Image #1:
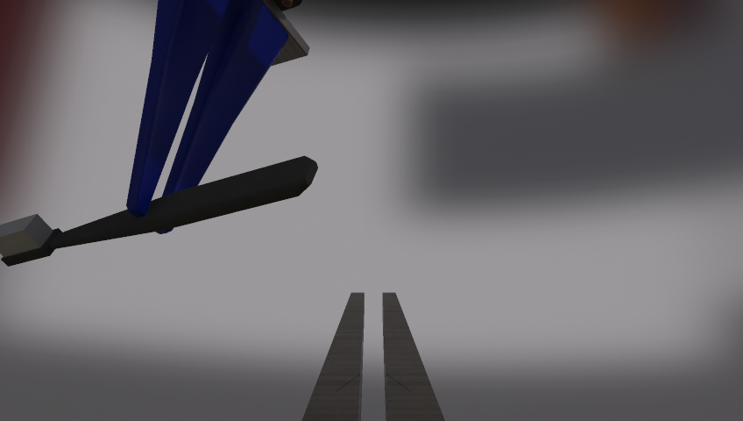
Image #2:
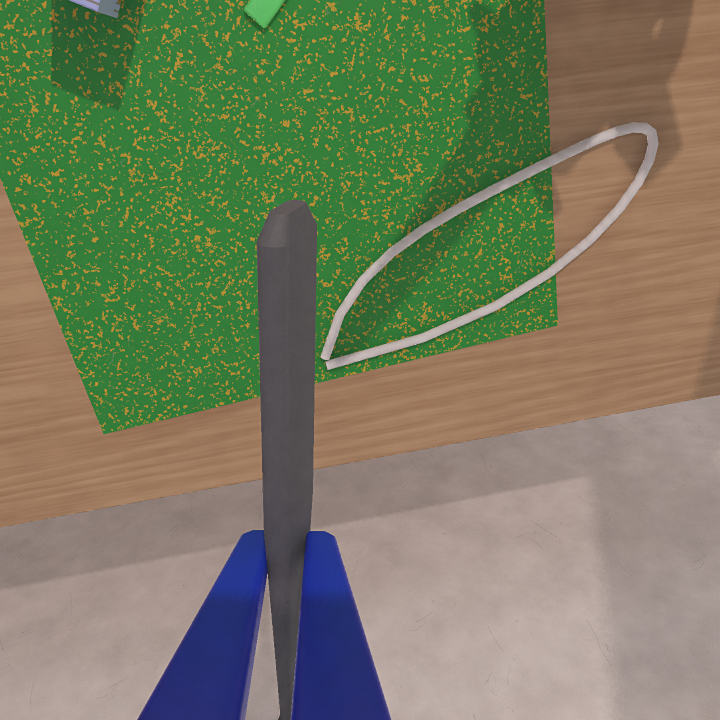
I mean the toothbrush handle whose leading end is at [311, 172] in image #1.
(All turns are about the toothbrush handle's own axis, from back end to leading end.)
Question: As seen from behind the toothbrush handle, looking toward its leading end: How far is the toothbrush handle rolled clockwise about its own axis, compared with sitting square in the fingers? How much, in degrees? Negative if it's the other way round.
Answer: -16
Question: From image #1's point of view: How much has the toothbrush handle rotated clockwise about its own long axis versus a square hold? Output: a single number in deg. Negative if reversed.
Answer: 16
